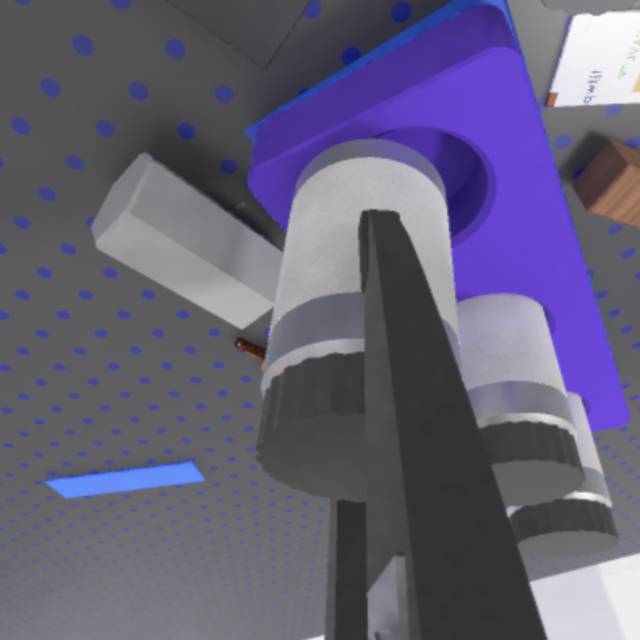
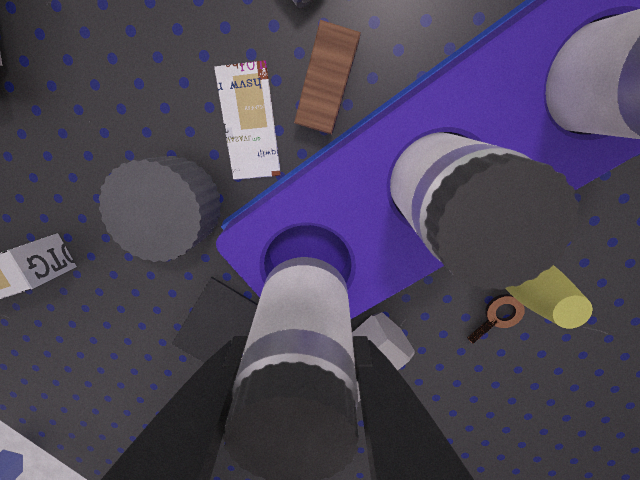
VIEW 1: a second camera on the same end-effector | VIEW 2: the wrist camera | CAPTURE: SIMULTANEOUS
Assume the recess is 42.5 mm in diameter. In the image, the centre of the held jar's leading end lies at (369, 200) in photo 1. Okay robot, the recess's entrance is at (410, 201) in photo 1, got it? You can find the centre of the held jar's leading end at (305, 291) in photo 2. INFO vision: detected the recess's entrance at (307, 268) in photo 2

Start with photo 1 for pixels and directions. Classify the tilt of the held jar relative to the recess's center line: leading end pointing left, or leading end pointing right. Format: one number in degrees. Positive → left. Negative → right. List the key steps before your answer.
Leading end at (369, 200)
50 mm back along its center line: (363, 350)
If it were straight, that would be at (374, 353)
The difference has a component of 10.7 px left
At about 4.65 px/mm, that's 10.7 / 4.65 = 2.3 mm
Its tail end leans asin(2.3 / 50) = 3° that way, so its leading end points right
=> -3
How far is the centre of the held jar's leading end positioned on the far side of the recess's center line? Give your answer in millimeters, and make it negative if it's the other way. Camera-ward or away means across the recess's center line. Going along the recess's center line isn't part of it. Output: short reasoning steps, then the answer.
Photo 1: leading end at (369, 200), recess at (410, 201)
Photo 2: leading end at (305, 291), recess at (307, 268)
Let g be the gap along the axis, d the offset away from photo 1's camera, and s the offset to the right in photo 1
s ≈ -11.1 mm
In photo 1 it looks -1.6 mm out along the axis: 0.65 g + 0.76 d + 0.04 s = -1.6
In photo 2 it looks 0.1 mm across the axis (right is positive): 0.95 d - 0.32 s = 0.1
Solving: g = 2.5 mm, d = -3.6 mm
=> -3.6
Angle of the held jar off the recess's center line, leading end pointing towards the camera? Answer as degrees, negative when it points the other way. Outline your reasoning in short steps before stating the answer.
If it were straight, the held jar would be seen about 40° from end-on
It's seen about 39° from end-on
Its tail end leans 40 - 39 = 1° closer to the camera, so its leading end points farther from the camera
=> -1
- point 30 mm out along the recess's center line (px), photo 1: (418, 282)
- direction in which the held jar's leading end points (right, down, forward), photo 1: [0.07, -0.79, 0.61]
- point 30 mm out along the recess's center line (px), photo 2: (304, 302)
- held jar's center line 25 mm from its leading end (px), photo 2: (302, 325)
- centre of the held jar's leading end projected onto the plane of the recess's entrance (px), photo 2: (305, 289)
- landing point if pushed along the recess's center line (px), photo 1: (368, 194)
